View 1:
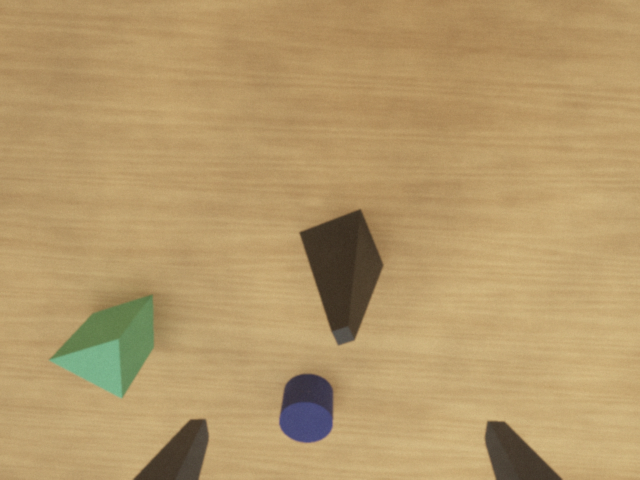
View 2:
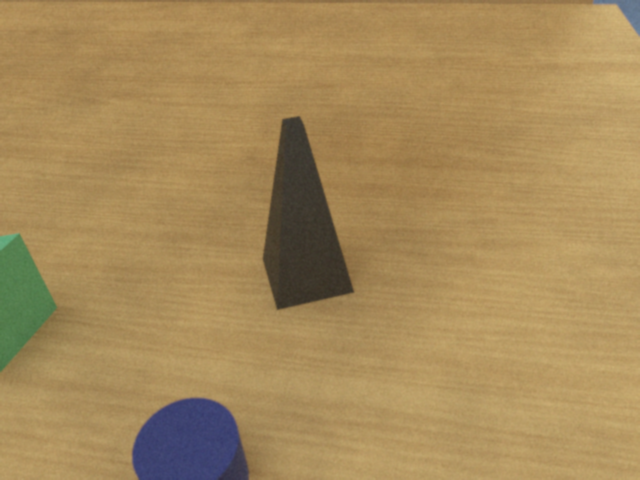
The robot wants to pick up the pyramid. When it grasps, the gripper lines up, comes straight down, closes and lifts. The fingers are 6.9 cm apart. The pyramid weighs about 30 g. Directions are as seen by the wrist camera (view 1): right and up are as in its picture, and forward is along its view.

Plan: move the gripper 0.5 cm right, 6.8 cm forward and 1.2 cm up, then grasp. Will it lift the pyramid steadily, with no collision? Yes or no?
No

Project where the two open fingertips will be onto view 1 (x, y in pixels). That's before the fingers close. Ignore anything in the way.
(262, 327) and (432, 326)

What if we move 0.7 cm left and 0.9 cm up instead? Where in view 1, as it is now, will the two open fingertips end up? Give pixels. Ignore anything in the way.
(178, 392) and (455, 393)

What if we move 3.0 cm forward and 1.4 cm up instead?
(231, 342) and (449, 341)

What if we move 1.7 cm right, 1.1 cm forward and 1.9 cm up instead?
(280, 343) and (535, 343)

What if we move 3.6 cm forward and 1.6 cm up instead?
(235, 333) and (443, 332)
